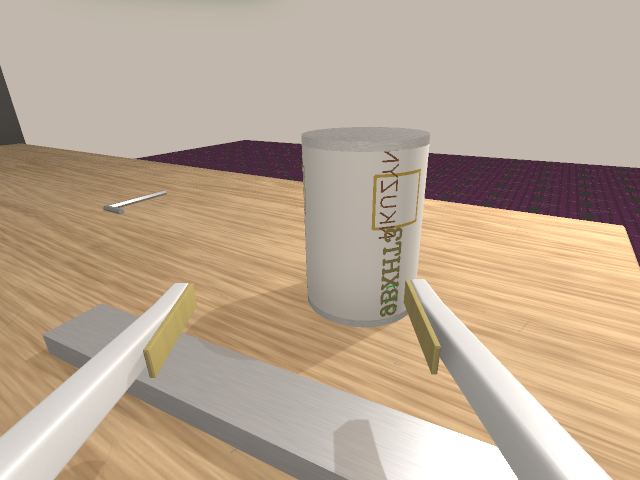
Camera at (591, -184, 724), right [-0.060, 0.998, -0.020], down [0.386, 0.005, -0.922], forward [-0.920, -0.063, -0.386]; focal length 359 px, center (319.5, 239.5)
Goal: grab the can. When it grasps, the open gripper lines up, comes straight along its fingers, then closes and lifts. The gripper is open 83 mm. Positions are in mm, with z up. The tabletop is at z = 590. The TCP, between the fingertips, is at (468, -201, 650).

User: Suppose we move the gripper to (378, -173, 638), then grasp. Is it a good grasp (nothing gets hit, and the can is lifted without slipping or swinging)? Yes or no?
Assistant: Yes
